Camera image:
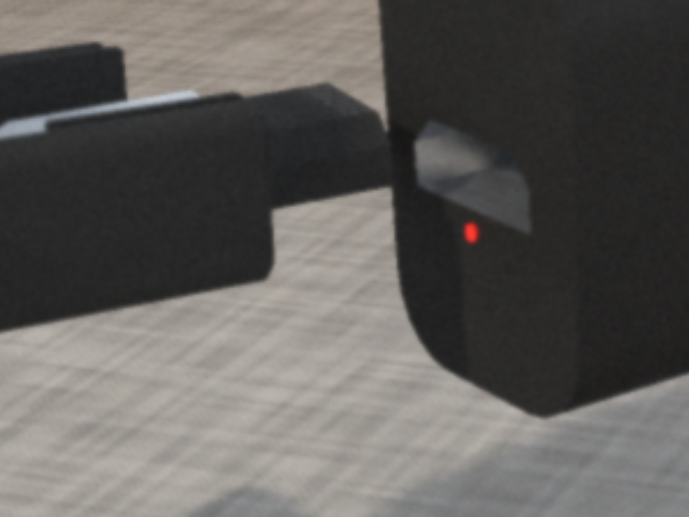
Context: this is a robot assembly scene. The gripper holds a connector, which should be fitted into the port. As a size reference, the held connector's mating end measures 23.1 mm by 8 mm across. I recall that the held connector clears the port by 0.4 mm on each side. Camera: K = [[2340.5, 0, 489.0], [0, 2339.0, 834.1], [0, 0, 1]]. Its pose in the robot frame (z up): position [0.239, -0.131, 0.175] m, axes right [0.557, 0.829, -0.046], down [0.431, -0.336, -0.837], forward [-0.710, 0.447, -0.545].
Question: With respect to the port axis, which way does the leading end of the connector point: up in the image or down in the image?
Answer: down
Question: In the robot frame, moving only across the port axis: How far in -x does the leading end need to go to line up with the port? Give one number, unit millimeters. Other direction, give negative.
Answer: -17.5
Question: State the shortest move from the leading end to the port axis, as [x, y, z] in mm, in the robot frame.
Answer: [17.5, 0.0, -2.2]
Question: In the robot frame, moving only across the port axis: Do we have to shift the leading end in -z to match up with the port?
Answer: yes
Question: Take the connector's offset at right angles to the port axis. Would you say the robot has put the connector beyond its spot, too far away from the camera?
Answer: Yes
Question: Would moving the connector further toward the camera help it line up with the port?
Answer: Yes
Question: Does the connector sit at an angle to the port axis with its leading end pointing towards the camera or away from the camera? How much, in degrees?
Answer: 9° towards
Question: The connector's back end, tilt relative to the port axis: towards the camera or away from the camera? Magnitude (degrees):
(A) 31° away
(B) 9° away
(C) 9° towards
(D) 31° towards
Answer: B
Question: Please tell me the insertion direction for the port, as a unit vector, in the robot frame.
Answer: [0.00, 1.00, 0.00]
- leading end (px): (356, 129)
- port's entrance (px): (470, 172)
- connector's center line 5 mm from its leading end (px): (318, 136)
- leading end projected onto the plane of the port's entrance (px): (390, 121)
